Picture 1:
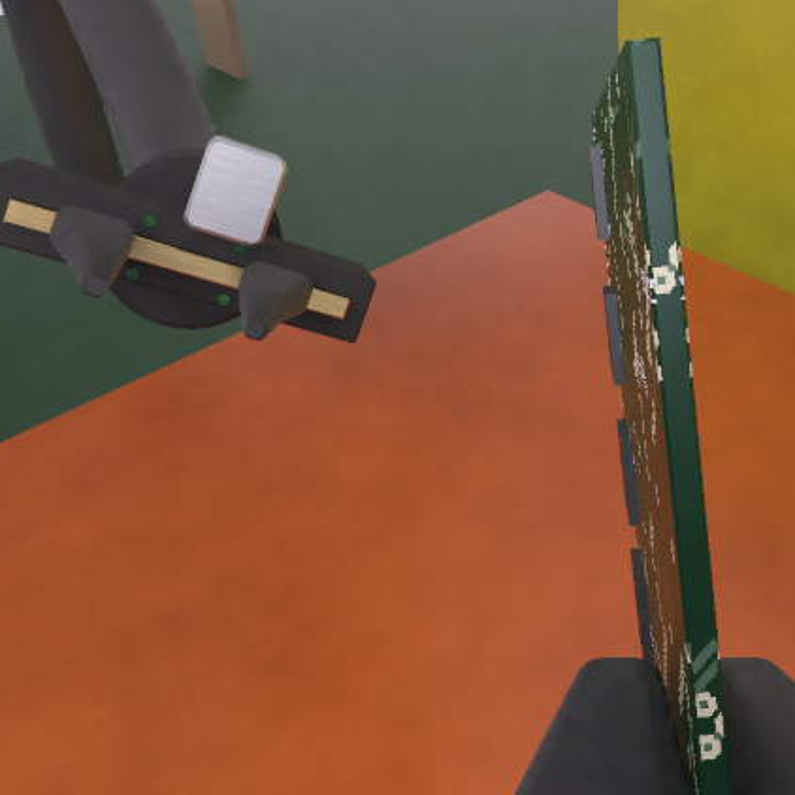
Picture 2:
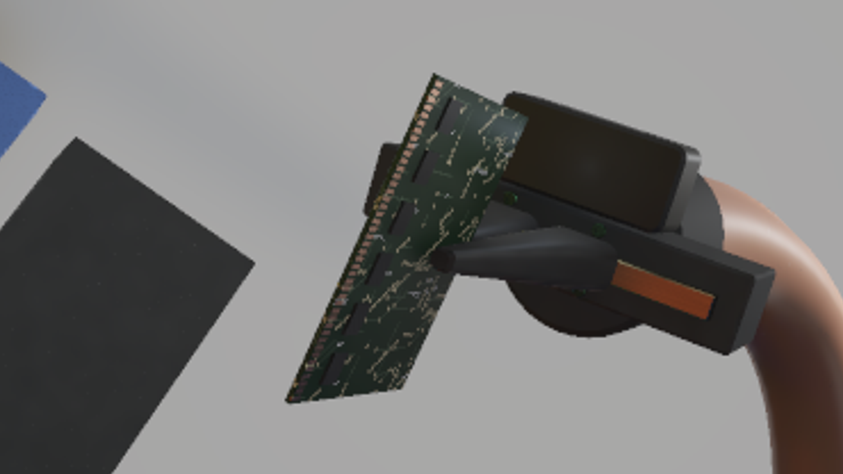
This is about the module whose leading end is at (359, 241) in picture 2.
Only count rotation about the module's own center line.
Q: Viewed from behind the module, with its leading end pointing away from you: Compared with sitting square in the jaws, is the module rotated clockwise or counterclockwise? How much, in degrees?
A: 6° counterclockwise
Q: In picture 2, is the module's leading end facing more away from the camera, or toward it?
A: toward
